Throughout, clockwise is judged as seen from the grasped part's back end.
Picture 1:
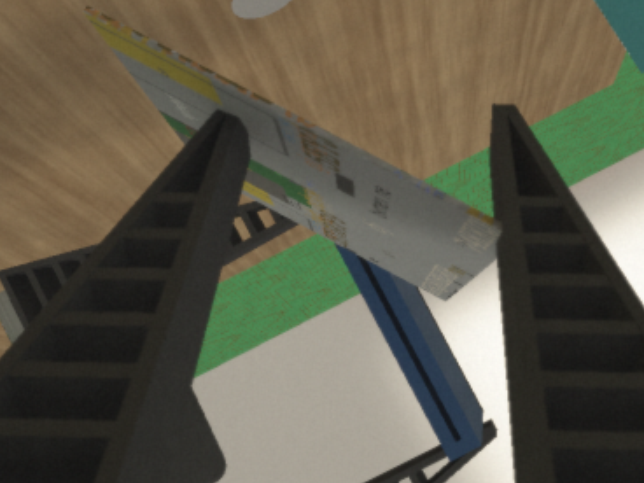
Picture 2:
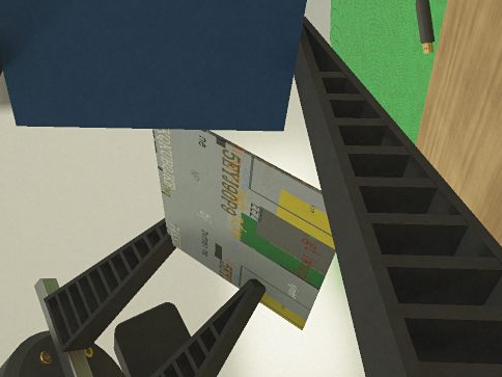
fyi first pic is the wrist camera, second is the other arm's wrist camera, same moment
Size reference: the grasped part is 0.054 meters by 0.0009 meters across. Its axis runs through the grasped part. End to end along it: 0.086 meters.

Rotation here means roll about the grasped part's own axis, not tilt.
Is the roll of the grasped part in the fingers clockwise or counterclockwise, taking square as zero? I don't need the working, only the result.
clockwise
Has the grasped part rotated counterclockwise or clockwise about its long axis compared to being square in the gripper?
clockwise
